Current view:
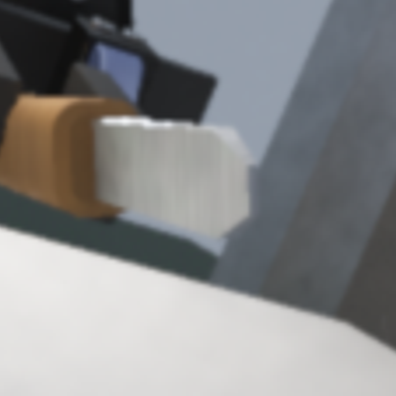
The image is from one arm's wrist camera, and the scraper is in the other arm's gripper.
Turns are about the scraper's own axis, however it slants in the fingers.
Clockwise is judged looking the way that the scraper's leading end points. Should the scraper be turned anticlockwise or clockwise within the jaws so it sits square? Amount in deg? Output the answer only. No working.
19 degrees anticlockwise
